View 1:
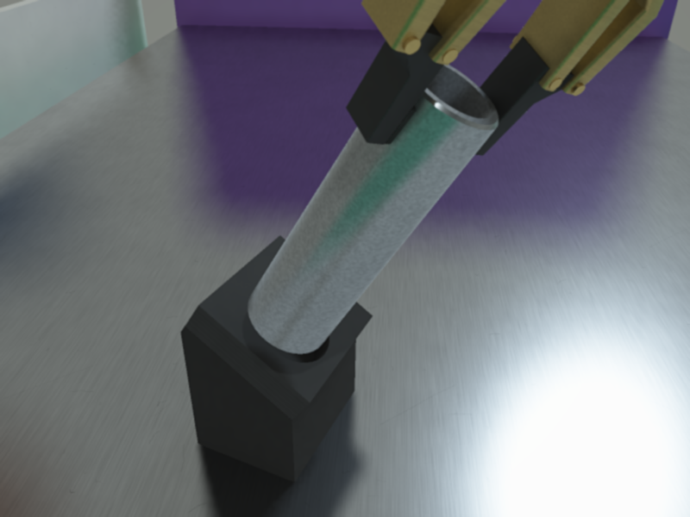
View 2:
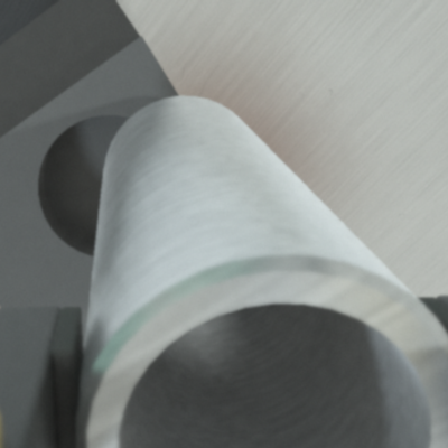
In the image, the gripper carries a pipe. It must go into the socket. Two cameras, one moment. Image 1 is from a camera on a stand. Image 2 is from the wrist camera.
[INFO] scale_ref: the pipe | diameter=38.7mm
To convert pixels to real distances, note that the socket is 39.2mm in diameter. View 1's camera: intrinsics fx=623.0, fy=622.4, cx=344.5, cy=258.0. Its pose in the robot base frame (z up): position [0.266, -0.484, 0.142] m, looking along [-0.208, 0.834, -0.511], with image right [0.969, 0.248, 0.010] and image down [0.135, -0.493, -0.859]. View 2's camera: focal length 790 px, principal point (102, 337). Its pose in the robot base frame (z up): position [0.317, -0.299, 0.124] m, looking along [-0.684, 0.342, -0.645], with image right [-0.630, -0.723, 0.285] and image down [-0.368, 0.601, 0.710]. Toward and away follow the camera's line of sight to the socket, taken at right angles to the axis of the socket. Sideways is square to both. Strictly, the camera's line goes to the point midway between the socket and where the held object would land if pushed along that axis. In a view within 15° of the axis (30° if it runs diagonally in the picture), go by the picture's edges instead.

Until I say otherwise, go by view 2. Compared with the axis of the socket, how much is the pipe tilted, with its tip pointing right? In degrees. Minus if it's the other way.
0
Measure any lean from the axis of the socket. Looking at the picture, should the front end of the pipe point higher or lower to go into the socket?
lower
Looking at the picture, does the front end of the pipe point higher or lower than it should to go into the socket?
higher
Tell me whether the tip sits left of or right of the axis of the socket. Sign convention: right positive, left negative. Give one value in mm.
18.4
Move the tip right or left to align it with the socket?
Left
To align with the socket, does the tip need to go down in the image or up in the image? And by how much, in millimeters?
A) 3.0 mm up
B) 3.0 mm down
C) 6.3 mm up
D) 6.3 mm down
D
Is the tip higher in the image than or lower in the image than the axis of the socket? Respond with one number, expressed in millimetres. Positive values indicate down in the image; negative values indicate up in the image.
-6.3
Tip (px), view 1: (288, 317)
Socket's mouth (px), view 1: (294, 327)
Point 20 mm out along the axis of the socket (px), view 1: (314, 305)
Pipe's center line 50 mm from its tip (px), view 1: (340, 243)
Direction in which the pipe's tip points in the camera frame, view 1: [-0.48, 0.65, 0.60]
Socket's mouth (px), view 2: (108, 188)
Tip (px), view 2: (182, 177)
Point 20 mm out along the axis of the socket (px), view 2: (107, 201)
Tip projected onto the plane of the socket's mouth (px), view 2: (176, 165)
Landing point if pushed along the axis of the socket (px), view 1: (267, 342)
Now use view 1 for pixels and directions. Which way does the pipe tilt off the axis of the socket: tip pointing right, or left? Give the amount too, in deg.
Right, 3°
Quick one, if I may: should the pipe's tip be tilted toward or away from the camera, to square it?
Away
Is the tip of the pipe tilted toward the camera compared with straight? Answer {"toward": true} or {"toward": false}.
{"toward": true}
